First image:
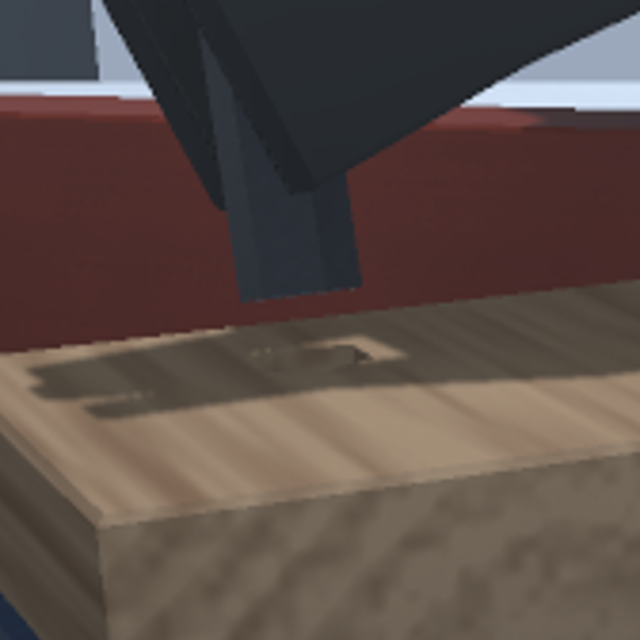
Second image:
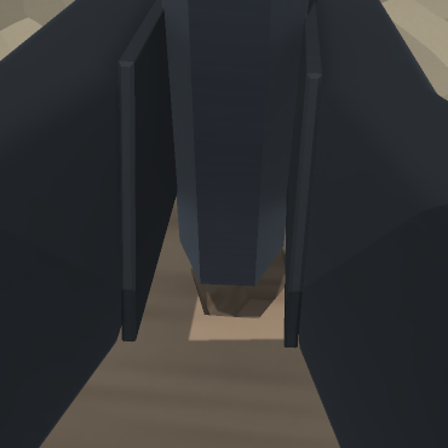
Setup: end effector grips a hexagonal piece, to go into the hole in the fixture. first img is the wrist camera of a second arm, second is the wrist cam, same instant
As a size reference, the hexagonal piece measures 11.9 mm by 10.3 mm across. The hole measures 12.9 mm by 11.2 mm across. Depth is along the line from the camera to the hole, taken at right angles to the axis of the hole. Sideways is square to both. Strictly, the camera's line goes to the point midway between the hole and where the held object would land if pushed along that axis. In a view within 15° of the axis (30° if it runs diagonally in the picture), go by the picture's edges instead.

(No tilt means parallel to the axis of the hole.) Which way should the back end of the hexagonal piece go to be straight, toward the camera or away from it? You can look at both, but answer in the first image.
Toward the camera, by 11.3°.
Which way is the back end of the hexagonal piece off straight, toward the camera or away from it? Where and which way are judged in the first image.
Away from the camera, by 11.3°.
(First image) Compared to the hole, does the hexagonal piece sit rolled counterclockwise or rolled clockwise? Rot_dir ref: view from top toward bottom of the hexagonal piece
Counterclockwise
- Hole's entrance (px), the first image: (308, 358)
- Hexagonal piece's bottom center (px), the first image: (301, 294)
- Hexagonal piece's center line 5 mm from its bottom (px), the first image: (293, 241)
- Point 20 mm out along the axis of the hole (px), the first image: (289, 147)
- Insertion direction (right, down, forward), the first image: [0.03, 0.93, 0.36]
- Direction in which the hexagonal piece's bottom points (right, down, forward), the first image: [0.12, 0.98, 0.18]
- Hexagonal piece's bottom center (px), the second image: (231, 243)
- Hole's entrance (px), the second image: (241, 272)
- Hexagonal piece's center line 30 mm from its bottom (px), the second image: (234, 54)
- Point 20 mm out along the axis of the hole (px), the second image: (205, 167)
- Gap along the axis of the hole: 0.61 cm
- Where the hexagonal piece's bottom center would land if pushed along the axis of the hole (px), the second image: (241, 271)
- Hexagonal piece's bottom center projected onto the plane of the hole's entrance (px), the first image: (307, 358)
